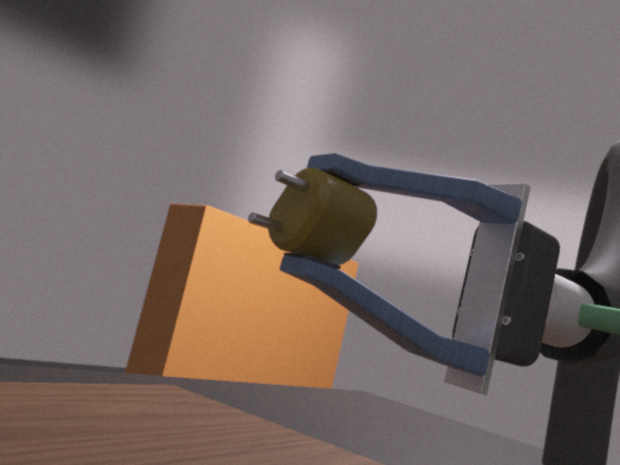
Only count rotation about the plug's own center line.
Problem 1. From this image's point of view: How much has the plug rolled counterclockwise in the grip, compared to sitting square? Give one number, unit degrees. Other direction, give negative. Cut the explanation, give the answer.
-30

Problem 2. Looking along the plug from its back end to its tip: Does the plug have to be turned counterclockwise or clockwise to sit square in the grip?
Clockwise

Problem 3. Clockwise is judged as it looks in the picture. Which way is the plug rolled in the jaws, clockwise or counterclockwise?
Clockwise
